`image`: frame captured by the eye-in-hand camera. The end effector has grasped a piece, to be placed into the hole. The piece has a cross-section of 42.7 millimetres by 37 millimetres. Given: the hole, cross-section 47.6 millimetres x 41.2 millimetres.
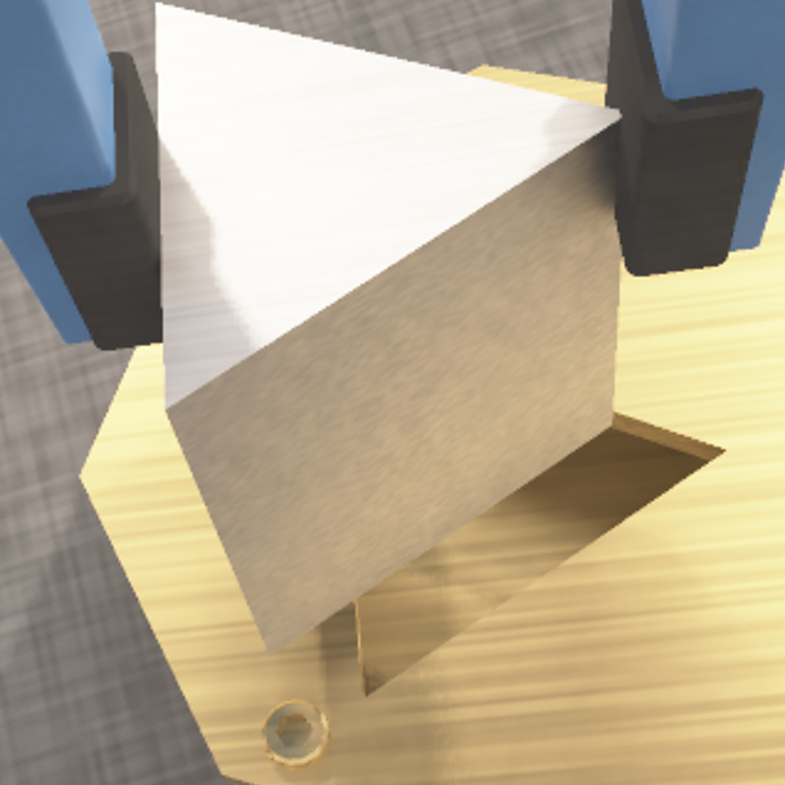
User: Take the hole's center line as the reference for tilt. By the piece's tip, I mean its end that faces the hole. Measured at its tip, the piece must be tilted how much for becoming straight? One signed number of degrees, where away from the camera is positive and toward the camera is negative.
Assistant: +3°
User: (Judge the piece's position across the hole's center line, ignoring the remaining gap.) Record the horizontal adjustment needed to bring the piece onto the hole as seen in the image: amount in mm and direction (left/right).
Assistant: 10 mm right
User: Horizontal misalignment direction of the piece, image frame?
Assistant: left
